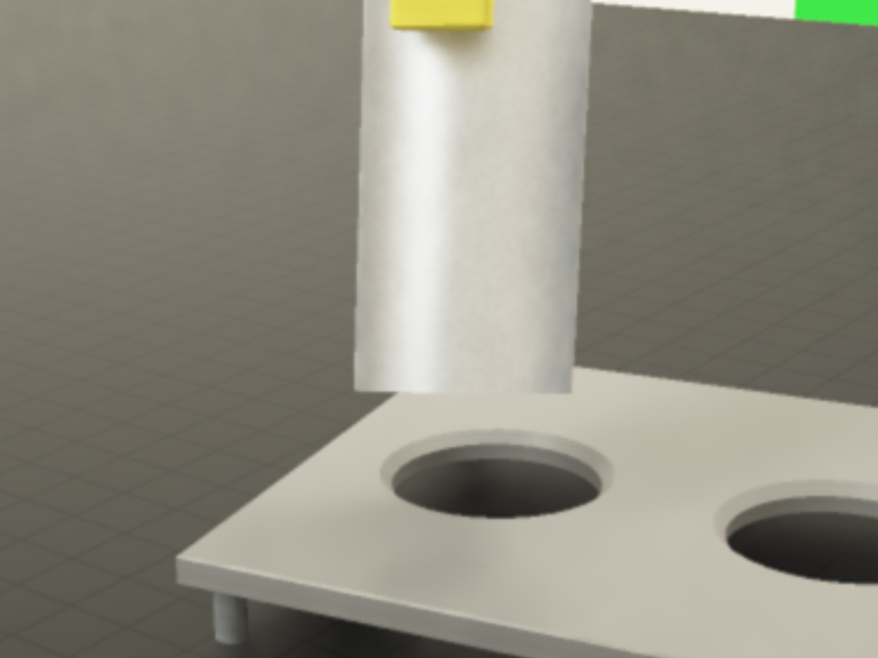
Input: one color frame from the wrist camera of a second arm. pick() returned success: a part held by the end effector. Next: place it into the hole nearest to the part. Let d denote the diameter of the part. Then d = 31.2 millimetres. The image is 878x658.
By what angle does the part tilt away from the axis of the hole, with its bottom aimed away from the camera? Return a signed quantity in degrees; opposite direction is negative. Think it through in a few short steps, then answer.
If it were straight, the part would be seen about 70° from end-on
It's seen about 90° from end-on
Its tail end leans 90 - 70 = 20° away from the camera, so its bottom points toward the camera
=> -20
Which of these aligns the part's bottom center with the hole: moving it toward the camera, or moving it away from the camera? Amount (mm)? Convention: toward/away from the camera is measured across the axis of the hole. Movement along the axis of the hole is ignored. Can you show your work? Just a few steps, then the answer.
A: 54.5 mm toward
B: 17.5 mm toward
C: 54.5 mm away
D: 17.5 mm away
Bottom at x=462, y=392, hole at x=496, y=471
Gap along the axis ≈ 19.2 mm
Pushed straight in, it lands at x=459, y=515
Its miss has a component of 44.8 px toward the camera
Scale that way ≈ 2.56 px/mm
Offset = 44.8 / 2.56 = 17.5 mm
=> D
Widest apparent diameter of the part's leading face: 217 px
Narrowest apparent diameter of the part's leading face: 1 px
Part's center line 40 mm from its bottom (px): x=473, y=99
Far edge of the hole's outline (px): x=496, y=433
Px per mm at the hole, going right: 6.4
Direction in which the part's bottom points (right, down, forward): [-0.01, 0.98, 0.21]
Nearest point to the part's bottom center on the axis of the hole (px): x=500, y=352
